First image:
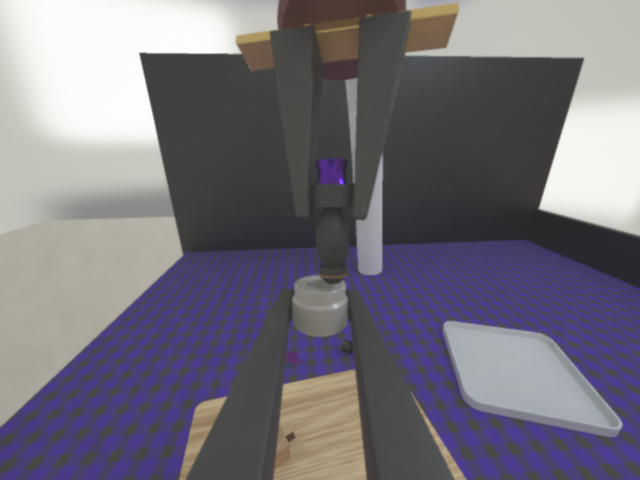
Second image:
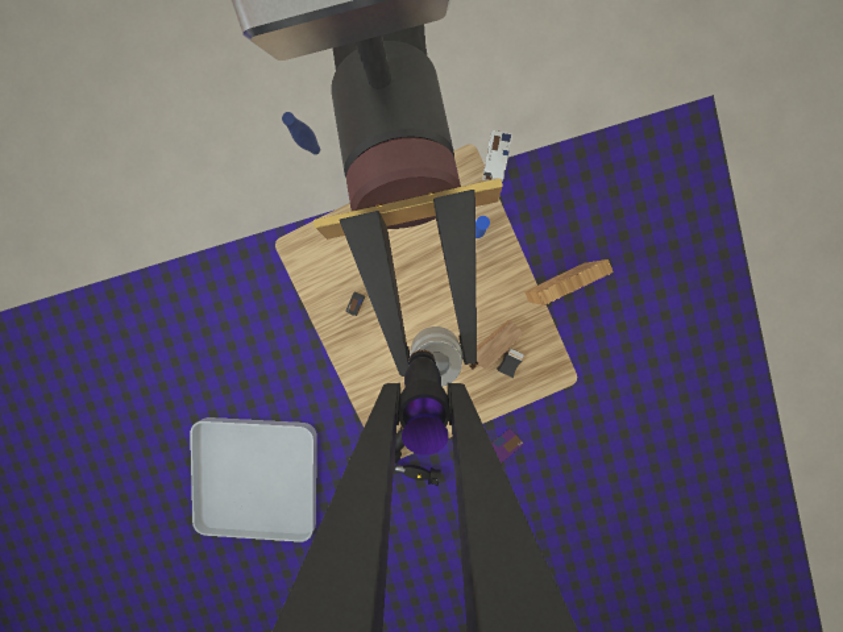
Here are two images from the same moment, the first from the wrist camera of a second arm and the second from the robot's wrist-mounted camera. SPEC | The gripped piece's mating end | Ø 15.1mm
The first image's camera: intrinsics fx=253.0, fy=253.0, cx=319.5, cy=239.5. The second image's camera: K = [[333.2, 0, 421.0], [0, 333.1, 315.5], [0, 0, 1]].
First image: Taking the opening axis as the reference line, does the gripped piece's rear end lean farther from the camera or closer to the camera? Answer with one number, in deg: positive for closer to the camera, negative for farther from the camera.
-5
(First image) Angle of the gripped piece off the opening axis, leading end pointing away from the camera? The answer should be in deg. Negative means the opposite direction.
-5
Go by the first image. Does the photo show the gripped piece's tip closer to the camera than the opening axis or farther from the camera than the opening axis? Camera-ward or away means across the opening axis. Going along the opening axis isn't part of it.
closer
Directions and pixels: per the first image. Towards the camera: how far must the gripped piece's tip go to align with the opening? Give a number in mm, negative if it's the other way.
-6.6
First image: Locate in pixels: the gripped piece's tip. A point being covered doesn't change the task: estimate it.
(333, 282)
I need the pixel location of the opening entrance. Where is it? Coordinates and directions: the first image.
(319, 283)
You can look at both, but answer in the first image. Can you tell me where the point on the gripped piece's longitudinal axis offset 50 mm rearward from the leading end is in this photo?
(332, 190)
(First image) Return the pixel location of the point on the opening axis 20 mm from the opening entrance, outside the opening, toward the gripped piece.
(319, 249)
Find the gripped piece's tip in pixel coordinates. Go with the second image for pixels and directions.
(421, 358)
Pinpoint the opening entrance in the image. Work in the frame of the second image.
(436, 364)
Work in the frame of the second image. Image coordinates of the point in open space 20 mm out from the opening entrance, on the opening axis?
(437, 380)
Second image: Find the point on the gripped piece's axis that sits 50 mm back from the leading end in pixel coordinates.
(424, 412)
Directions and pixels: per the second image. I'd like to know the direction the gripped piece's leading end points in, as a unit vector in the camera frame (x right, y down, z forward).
[-0.02, -0.35, 0.94]
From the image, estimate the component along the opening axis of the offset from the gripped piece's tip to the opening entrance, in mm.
3.1 mm
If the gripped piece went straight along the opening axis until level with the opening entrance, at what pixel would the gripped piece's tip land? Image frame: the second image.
(422, 356)
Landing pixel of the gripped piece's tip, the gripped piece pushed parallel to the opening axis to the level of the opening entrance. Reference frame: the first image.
(333, 287)
